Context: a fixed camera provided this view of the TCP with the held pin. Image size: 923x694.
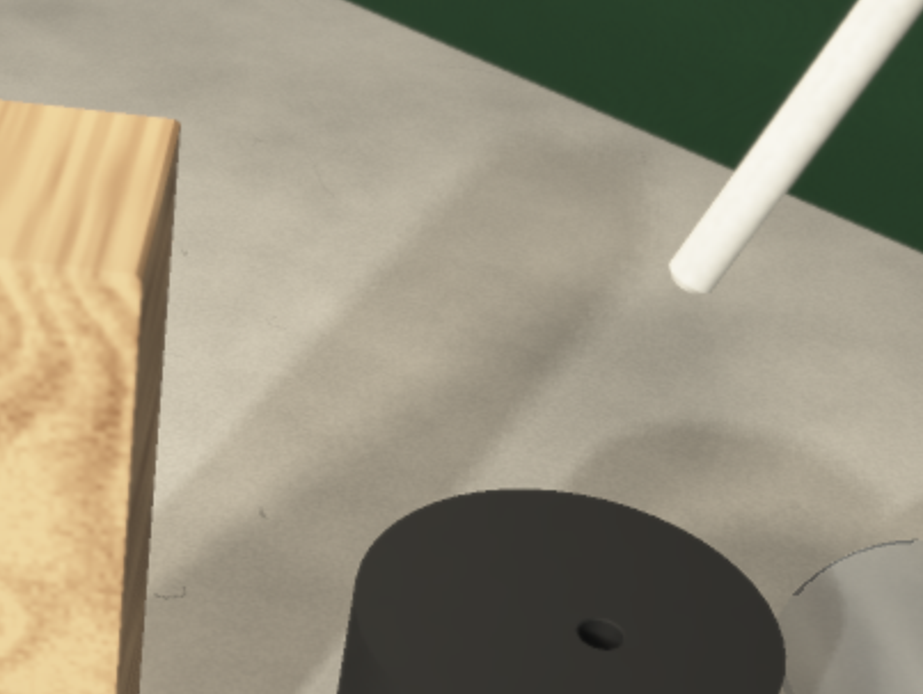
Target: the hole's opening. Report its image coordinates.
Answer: [601, 633]
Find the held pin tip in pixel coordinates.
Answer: [686, 283]
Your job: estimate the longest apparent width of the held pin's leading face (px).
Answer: 34
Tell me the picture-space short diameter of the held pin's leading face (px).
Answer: 12
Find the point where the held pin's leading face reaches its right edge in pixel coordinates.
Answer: [700, 292]
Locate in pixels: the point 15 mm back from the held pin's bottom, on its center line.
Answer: [789, 143]
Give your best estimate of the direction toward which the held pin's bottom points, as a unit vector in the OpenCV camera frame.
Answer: [-0.42, 0.68, 0.61]
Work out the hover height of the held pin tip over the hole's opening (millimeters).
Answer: 42
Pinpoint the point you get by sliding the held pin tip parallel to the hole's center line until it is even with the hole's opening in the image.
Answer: [589, 638]
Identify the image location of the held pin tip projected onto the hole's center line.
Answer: [699, 279]
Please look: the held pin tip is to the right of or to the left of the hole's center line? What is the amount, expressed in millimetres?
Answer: 1 mm left
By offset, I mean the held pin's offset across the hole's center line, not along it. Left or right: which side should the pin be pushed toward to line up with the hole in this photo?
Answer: right
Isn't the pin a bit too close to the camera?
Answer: Yes
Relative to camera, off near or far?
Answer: Near
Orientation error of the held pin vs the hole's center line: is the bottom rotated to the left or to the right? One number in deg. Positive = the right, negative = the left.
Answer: -20
